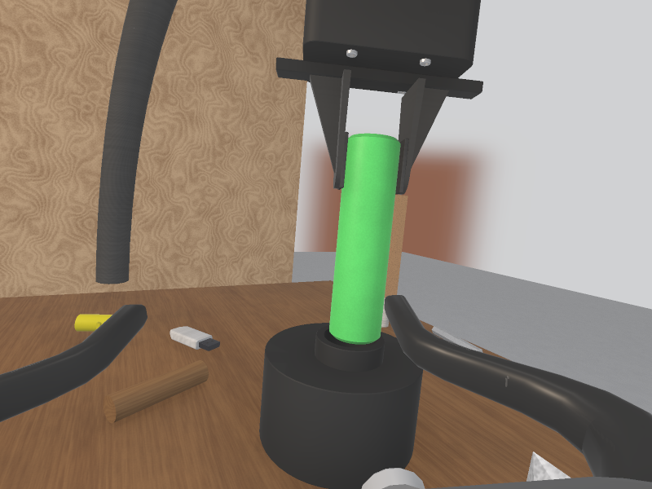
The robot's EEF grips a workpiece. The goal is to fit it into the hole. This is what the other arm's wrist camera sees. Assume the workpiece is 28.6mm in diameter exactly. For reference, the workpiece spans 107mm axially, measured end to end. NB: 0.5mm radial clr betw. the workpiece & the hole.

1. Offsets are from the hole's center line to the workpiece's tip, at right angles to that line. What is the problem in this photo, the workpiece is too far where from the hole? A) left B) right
B
